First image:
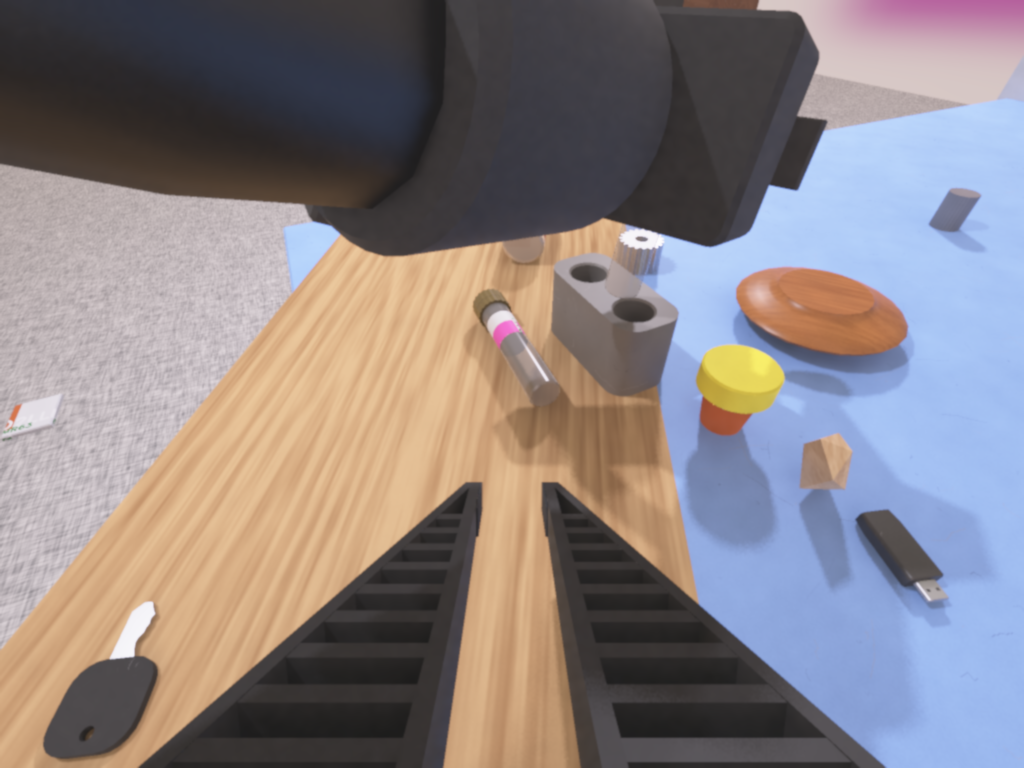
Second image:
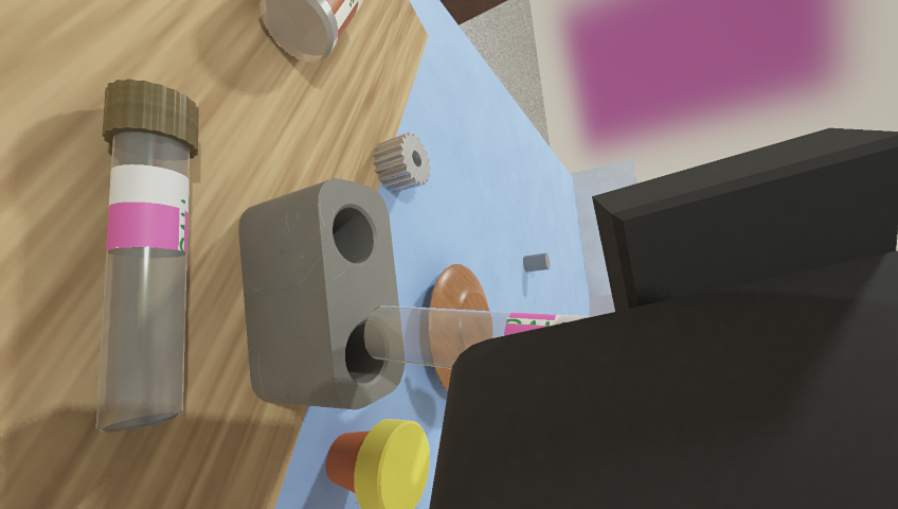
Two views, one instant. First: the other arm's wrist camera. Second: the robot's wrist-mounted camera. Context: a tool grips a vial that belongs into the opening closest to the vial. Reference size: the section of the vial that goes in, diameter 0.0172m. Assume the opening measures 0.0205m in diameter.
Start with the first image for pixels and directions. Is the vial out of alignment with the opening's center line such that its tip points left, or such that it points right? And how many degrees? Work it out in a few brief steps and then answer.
Tip at [621, 289]
30 mm back along its center line: [639, 234]
If it were straight, that would be at [630, 231]
The difference has a component of 9.0 px right
At about 2.26 px/mm, that's 9.0 / 2.26 = 4.0 mm
Its rear end leans asin(4.0 / 30) = 8° that way, so its tip points left
Answer: Left, 8 deg
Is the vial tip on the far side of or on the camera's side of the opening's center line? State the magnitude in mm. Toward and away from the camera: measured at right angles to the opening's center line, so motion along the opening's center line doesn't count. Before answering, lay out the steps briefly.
The first image: tip at [621, 289], opening at [634, 309]
The second image: tip at [378, 331], opening at [368, 352]
Let g be the gap along the axis, d the offset away from the first image's camera, and s the offset to the right in the first image
s ≈ -7.9 mm
In the first image it looks 9.0 mm out along the axis: 0.84 g + 0.54 d + 0.01 s = 9.0
In the second image it looks -6.6 mm across the axis (down is positive): -0.88 d + 0.48 s = -6.6
Solving: g = 8.8 mm, d = 3.2 mm
Answer: Far side, 3.2 mm
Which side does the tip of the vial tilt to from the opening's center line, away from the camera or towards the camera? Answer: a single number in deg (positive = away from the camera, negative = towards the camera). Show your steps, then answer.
If it were straight, the vial would be seen about 59° from end-on
It's seen about 56° from end-on
Its rear end leans 59 - 56 = 3° towards the camera, so its tip points away from the camera
Answer: 3
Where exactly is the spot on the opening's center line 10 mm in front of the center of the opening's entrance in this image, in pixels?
[637, 292]
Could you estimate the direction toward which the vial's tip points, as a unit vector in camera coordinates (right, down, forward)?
[-0.09, 0.67, 0.74]
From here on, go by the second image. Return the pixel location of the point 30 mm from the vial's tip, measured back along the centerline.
[462, 339]
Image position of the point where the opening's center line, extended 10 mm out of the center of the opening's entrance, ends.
[391, 352]
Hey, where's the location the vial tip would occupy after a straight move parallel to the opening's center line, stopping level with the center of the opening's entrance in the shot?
[358, 332]
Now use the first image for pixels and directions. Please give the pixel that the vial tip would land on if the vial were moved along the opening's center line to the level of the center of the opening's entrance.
[618, 304]
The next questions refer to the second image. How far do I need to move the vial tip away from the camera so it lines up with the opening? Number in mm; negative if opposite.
5.2
